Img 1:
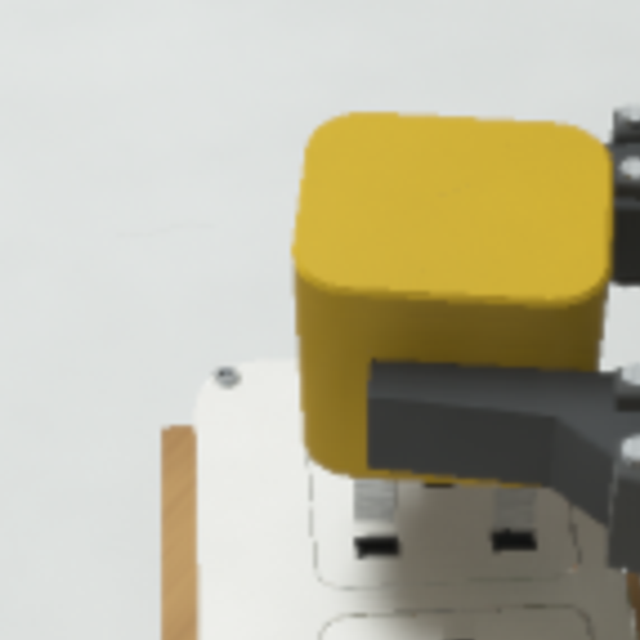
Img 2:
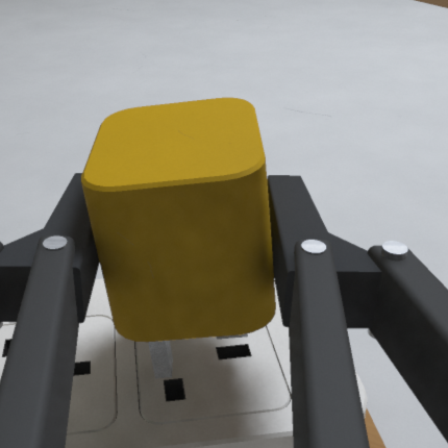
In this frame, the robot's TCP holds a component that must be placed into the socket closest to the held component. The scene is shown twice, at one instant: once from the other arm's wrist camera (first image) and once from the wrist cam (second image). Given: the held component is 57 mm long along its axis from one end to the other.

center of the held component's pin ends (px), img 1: (447, 472)
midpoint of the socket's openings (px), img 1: (440, 501)
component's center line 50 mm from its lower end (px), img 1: (454, 237)
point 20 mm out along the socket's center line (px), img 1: (442, 410)
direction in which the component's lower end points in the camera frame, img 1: [-0.04, 0.56, 0.83]
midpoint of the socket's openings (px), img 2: (205, 354)
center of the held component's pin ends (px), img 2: (203, 336)
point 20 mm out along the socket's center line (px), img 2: (204, 294)
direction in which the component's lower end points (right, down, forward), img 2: [0.13, 0.88, 0.46]
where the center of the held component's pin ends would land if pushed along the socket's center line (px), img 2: (203, 357)
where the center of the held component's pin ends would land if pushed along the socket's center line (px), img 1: (446, 503)
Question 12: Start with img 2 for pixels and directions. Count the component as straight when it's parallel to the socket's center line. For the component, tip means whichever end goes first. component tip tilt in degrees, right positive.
5
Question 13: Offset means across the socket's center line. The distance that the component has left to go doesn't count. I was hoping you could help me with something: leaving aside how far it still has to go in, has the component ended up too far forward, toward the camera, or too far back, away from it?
forward
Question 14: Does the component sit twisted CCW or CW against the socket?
It sits twisted 8° CW.
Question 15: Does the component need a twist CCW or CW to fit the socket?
It needs an 8° twist CCW.
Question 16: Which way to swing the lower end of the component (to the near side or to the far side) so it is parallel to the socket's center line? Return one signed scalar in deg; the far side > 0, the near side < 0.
0
